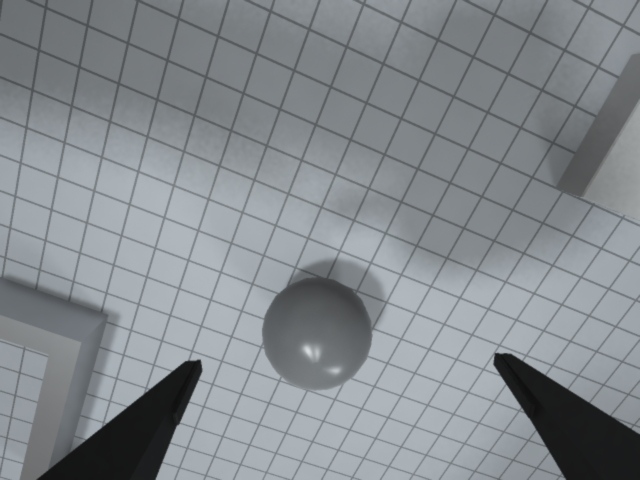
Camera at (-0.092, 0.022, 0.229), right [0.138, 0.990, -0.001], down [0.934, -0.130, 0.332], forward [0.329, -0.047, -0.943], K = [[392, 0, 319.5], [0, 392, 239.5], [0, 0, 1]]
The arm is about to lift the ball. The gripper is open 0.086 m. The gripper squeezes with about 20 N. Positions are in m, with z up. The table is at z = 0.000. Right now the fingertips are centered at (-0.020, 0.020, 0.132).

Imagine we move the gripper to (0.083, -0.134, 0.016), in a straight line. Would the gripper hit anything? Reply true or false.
true

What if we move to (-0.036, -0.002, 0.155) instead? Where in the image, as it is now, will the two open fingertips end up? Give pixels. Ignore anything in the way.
(66, 382) and (442, 373)

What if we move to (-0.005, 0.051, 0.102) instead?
(315, 338) and (545, 332)
